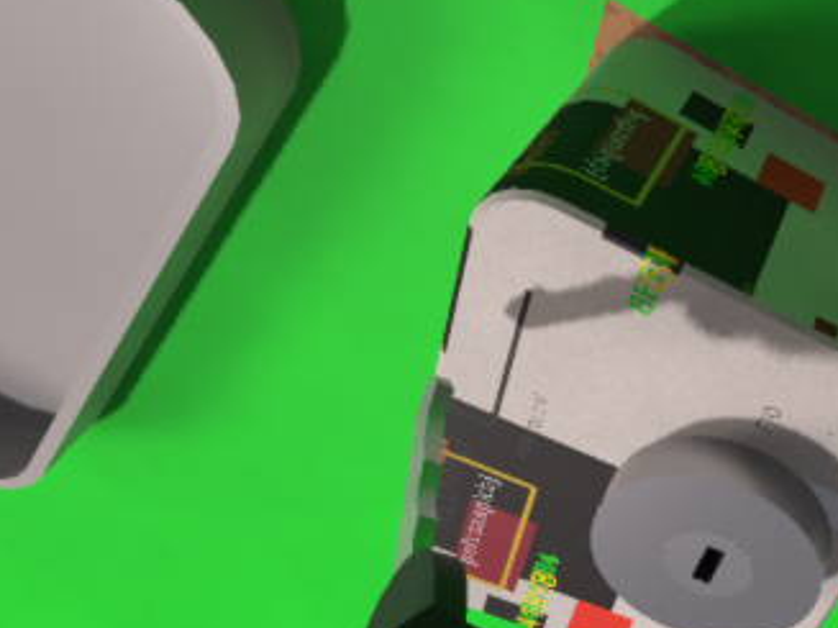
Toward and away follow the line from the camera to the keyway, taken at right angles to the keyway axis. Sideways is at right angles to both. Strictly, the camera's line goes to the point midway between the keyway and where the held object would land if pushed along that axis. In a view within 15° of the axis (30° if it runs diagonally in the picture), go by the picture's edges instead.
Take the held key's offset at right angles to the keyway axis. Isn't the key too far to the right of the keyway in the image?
No
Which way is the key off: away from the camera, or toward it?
toward
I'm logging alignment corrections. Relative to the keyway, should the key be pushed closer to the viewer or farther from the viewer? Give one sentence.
It should be pushed farther from the viewer.
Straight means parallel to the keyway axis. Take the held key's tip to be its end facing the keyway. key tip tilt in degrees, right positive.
-17
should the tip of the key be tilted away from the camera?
yes
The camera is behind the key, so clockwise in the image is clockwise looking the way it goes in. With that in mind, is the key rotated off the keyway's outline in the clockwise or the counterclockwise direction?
It's rotated off in the clockwise direction.
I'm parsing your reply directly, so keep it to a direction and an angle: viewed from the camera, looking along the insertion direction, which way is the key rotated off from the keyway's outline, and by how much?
clockwise 13°
